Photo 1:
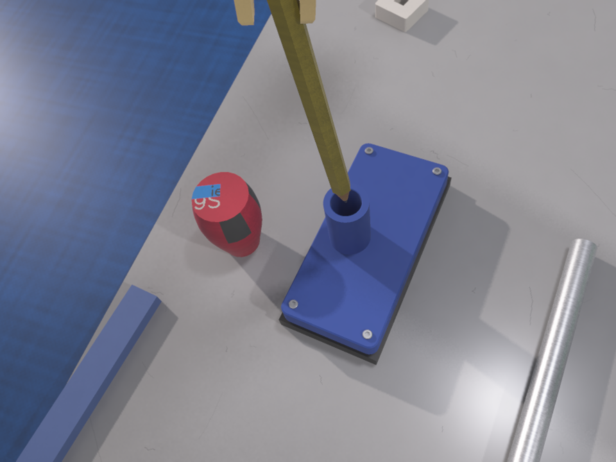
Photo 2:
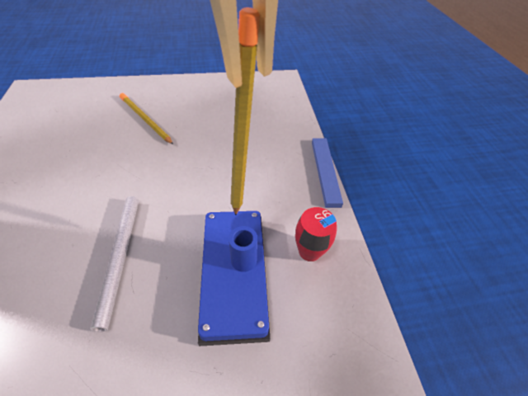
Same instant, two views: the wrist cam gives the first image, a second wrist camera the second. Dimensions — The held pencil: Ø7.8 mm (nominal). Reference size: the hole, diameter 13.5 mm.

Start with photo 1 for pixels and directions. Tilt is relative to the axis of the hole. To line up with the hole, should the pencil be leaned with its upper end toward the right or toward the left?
Its upper end should be leaned toward the right.
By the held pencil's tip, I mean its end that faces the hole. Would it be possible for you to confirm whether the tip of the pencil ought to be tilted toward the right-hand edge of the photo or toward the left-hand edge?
It ought to be tilted toward the left-hand edge.
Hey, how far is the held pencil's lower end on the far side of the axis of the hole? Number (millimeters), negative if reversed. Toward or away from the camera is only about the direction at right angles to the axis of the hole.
-9
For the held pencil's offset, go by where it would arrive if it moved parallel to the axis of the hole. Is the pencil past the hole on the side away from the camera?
No
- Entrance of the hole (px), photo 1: x=346, y=202
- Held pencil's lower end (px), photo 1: x=345, y=201
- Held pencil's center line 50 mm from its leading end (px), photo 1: x=321, y=124
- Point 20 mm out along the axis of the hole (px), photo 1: x=343, y=176
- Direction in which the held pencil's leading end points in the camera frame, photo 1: [0.22, 0.44, 0.87]
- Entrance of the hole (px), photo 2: x=243, y=238
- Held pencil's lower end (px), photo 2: x=235, y=215
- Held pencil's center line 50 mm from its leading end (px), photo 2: x=239, y=157
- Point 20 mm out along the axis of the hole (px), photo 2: x=242, y=221
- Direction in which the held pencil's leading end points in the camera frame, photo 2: [-0.11, 0.67, 0.73]
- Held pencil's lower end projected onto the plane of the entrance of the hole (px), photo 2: x=236, y=228
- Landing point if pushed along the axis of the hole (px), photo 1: x=348, y=221
